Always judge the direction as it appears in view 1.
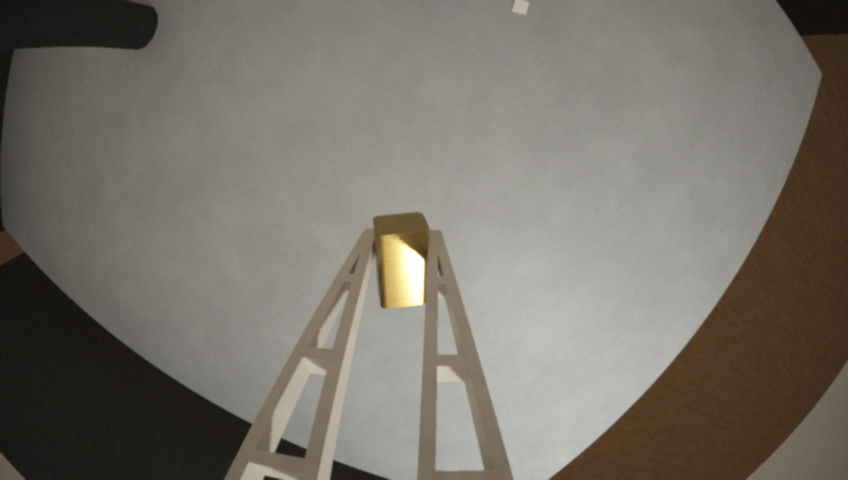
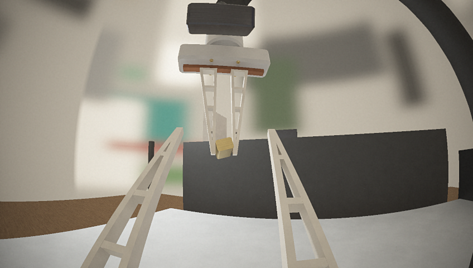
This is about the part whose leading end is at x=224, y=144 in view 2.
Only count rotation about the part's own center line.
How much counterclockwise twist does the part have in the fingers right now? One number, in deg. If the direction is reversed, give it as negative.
+15
